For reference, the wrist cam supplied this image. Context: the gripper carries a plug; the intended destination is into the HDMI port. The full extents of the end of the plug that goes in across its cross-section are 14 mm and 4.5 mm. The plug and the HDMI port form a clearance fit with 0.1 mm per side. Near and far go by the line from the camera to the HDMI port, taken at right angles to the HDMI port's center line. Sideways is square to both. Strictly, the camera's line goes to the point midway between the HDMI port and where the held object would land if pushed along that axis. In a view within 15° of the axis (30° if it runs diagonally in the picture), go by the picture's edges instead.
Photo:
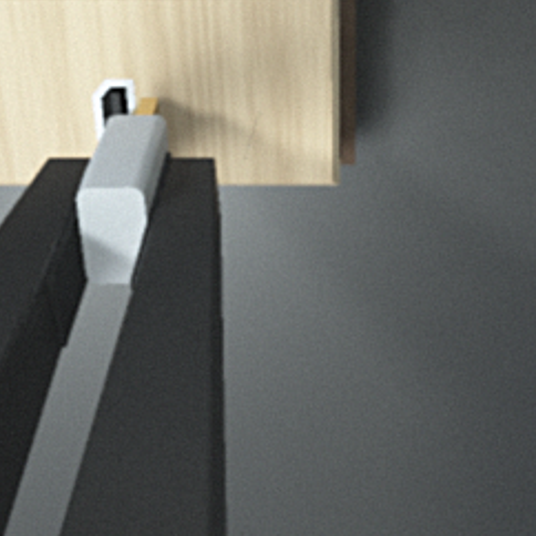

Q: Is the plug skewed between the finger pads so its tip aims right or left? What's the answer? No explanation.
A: Left
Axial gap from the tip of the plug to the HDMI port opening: 1.6 mm
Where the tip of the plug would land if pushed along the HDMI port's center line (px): (150,130)
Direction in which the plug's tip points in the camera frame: [-0.05, -0.39, 0.92]

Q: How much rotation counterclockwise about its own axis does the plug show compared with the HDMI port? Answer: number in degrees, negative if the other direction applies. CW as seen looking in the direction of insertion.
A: 0

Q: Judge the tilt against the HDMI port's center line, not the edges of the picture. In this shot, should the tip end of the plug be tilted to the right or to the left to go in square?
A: It should be tilted to the right.
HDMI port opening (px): (116,123)
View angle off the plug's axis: 28°
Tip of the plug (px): (148,134)
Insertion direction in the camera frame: [0.00, -0.39, 0.92]
